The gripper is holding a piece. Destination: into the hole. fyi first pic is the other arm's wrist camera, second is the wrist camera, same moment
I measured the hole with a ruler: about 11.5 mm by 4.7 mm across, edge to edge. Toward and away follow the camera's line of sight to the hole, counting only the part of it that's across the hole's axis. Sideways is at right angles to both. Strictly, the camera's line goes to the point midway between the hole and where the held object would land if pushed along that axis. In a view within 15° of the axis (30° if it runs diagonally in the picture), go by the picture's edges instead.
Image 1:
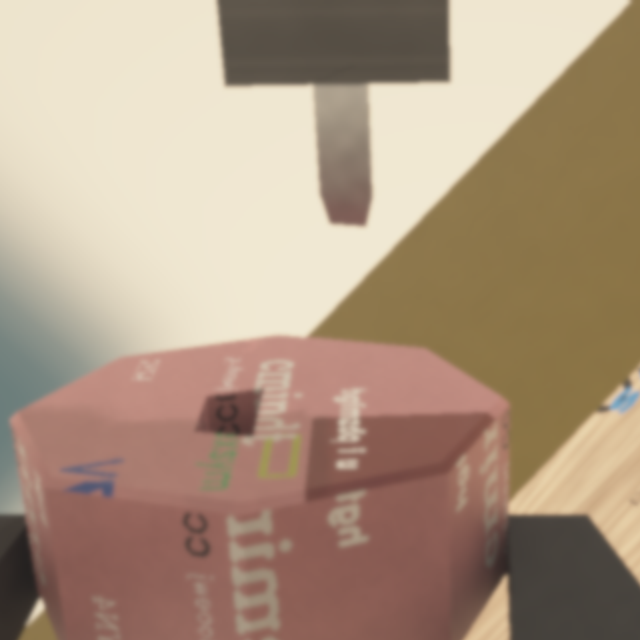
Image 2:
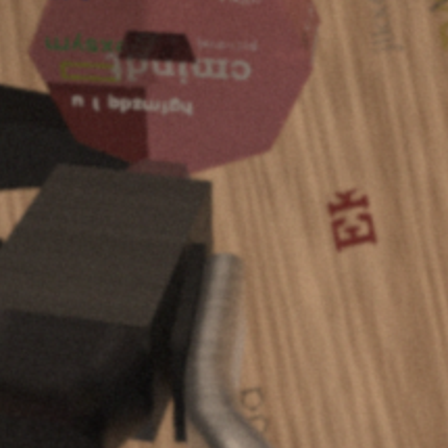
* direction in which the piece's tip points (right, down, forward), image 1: [0.00, 0.88, 0.48]
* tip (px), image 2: (165, 170)
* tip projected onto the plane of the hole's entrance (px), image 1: (356, 391)
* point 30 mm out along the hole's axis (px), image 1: (195, 16)
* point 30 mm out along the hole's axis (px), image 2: (101, 170)
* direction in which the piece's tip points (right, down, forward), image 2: [0.11, -0.42, 0.90]
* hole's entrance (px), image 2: (156, 46)
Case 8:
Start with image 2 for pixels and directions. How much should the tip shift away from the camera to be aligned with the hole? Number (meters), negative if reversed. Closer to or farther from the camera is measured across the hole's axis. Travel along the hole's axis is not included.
-0.0081
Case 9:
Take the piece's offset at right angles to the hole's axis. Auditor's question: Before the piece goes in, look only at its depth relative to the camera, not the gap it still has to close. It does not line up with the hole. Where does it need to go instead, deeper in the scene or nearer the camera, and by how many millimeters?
Nearer the camera, 8.1 mm
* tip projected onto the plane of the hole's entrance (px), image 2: (186, 110)
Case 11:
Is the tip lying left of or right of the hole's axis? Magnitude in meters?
0.0072 m right
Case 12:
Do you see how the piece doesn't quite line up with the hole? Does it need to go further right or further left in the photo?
It needs to go further left.
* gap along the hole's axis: 0.0150 m
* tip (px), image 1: (348, 213)
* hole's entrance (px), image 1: (229, 412)
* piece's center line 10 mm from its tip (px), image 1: (341, 83)
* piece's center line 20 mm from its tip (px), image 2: (114, 269)
